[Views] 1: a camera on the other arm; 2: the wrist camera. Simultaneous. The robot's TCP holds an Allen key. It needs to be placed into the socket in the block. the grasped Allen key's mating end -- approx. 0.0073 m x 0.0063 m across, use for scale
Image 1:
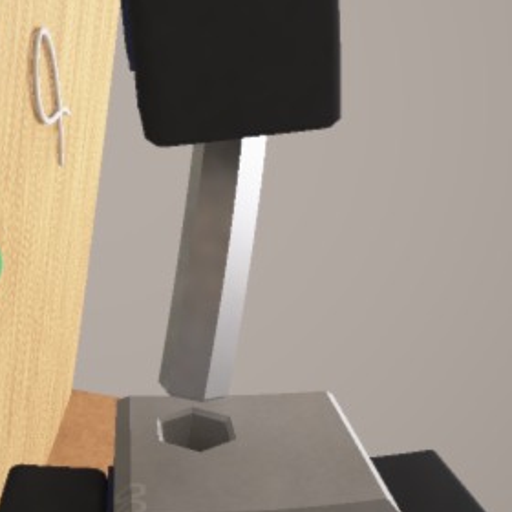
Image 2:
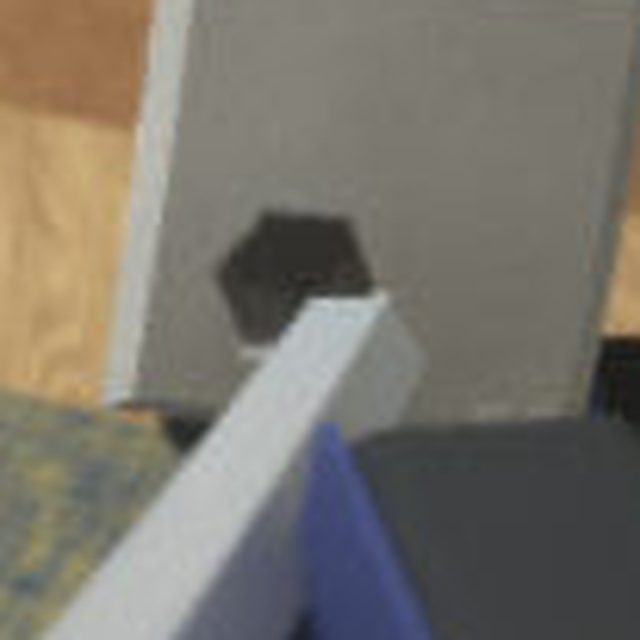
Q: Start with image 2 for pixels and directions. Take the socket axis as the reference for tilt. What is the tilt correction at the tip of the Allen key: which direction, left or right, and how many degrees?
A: Left, 11°
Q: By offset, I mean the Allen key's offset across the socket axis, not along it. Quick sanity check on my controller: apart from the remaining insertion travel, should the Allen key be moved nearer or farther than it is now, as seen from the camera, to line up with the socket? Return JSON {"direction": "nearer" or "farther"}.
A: {"direction": "nearer"}
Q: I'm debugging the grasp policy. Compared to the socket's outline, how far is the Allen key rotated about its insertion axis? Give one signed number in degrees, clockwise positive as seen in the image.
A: -10°
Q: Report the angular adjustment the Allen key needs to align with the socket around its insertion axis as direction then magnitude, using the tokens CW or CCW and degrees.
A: CW 10
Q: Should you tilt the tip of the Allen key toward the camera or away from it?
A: toward
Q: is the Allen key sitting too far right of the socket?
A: yes
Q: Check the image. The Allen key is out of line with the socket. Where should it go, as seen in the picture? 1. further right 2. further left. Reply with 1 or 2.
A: 2
